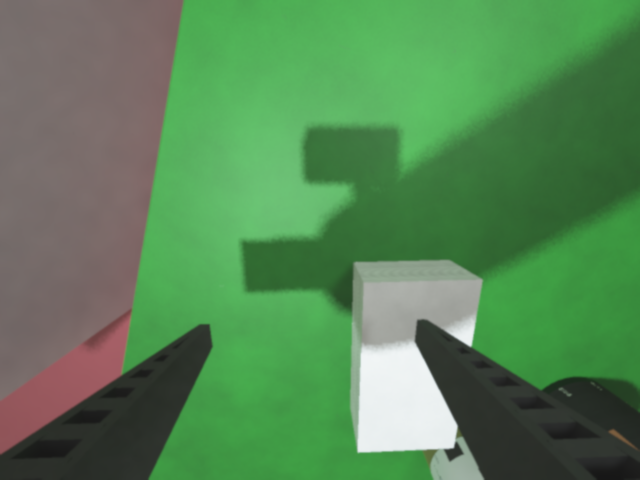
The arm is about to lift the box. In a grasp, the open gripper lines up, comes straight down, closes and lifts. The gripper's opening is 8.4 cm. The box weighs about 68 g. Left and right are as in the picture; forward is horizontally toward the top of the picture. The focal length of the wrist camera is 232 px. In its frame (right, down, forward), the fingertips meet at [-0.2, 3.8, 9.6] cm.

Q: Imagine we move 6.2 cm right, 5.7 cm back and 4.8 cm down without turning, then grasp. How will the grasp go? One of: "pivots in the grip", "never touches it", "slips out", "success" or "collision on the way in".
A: success

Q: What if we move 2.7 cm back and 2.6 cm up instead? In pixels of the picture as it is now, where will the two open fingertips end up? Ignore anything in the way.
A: [187, 458] and [440, 448]

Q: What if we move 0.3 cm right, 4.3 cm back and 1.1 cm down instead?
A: [237, 396] and [404, 391]
